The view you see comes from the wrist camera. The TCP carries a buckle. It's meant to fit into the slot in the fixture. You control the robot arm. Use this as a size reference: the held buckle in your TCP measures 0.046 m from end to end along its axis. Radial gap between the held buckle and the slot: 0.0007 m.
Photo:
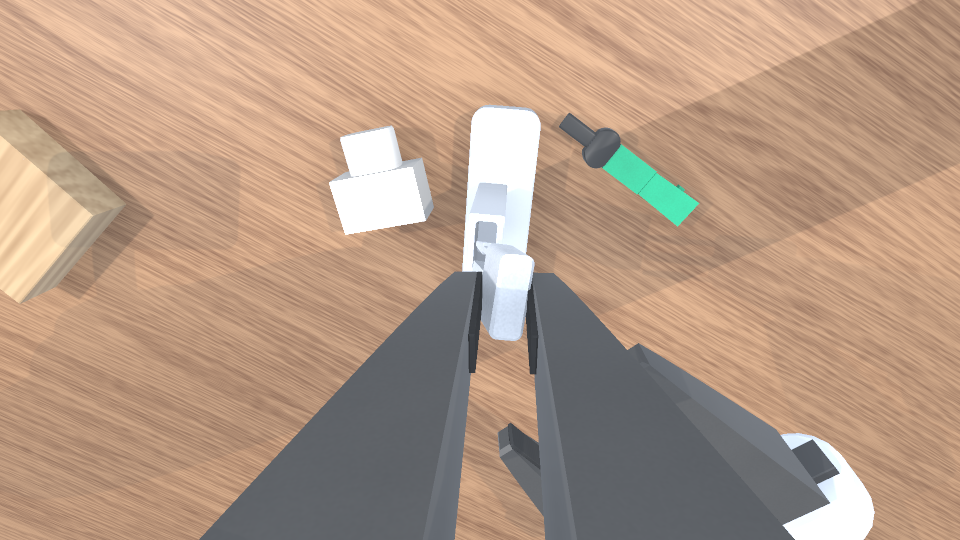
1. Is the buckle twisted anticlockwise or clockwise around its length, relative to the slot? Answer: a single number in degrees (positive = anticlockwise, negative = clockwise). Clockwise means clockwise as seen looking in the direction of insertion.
-5
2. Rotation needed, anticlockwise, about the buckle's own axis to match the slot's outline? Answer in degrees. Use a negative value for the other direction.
5
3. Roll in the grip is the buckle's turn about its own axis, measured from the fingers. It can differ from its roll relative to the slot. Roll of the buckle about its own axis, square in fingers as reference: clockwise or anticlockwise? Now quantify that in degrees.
8° clockwise
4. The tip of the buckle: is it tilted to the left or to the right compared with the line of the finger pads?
Left
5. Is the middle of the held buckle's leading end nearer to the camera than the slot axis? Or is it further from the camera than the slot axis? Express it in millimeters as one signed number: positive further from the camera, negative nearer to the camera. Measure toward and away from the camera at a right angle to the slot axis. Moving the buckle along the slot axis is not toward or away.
4
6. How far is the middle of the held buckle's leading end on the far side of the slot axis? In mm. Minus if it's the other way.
4
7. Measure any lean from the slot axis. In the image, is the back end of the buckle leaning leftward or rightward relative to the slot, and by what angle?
Rightward, 13°
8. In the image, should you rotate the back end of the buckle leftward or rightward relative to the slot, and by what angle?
Leftward, 13°
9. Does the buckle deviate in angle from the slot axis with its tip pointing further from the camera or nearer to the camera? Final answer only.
Further
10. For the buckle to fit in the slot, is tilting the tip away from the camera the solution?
No
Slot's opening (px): (484, 249)
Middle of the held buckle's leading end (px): (481, 266)
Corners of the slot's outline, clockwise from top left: (475, 220), (497, 222), (492, 276), (471, 274)
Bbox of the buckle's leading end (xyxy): [469, 240, 494, 291]
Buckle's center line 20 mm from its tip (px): (493, 278)
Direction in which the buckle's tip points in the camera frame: [-0.19, -0.18, 0.96]
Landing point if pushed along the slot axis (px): (483, 258)
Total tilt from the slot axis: 18°
